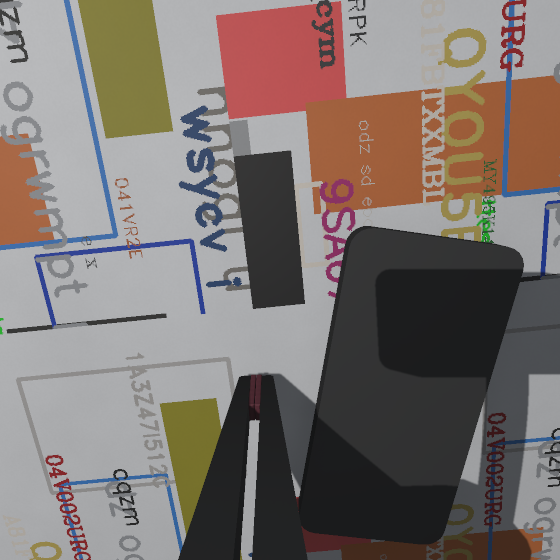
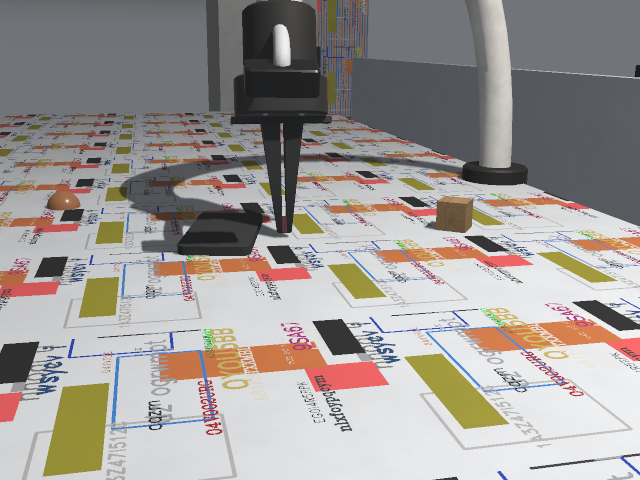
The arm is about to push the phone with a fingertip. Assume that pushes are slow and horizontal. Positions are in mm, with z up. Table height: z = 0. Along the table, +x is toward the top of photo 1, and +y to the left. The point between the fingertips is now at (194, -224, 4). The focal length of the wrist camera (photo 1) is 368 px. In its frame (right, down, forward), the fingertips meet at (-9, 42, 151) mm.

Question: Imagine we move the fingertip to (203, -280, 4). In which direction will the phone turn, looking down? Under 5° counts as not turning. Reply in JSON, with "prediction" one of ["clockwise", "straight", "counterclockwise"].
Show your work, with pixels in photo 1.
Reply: The push goes from (256, 381) to (395, 360).
In photo 1, it goes mostly right.
The center of mass is at (398, 398).
The push's line passes above the center of mass.
Pushing right, above the center of mass, turns it clockwise.
Answer: {"prediction": "clockwise"}

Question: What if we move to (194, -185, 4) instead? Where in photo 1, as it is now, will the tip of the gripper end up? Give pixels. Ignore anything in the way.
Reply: (159, 380)

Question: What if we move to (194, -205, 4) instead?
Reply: (209, 381)

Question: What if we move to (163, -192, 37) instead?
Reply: (157, 514)
